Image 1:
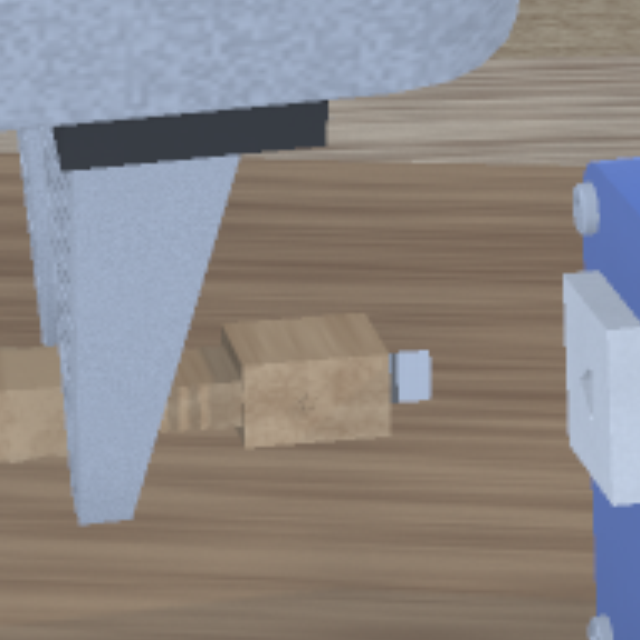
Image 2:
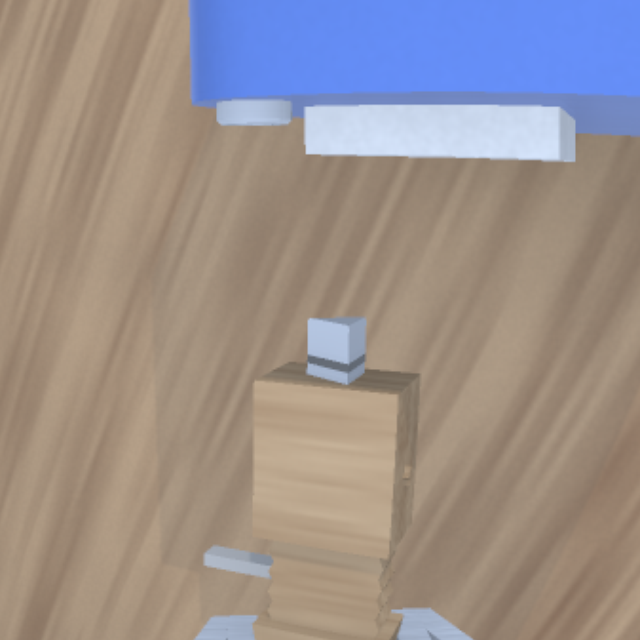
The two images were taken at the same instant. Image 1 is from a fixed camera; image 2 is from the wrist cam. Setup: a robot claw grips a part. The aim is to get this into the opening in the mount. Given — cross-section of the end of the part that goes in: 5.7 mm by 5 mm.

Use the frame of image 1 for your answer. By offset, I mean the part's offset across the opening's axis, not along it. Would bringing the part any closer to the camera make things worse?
No
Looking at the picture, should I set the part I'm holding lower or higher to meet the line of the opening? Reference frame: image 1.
lower
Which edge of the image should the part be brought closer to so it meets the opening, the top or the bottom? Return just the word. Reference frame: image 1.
bottom
